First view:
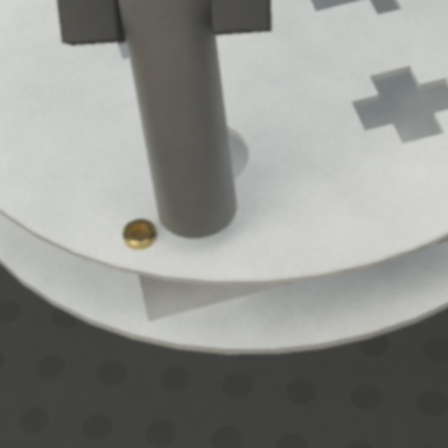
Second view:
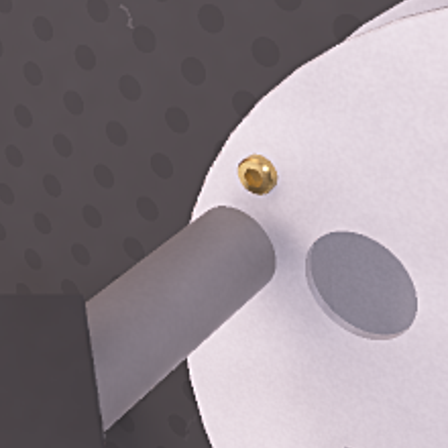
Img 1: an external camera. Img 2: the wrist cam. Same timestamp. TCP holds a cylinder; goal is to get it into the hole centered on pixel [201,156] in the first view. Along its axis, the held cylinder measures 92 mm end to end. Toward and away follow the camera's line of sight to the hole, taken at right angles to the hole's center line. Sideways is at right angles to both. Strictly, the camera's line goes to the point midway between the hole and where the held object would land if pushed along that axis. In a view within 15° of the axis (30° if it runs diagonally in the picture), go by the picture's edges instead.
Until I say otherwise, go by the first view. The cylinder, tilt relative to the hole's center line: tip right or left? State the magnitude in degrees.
0°
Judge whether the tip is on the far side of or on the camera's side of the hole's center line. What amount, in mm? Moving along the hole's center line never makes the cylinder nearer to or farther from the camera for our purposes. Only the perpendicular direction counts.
camera's side, 19 mm
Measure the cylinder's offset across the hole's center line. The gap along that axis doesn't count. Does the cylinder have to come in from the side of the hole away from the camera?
No
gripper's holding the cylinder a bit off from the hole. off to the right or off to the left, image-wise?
to the left
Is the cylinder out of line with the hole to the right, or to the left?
left
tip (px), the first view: (197, 208)
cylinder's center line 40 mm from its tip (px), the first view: (173, 54)
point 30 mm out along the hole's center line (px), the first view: (185, 46)
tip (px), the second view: (235, 248)
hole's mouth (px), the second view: (359, 286)
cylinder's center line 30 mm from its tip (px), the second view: (124, 340)
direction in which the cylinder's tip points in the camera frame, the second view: [0.67, -0.32, 0.67]
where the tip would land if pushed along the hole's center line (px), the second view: (255, 231)
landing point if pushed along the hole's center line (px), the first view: (200, 229)
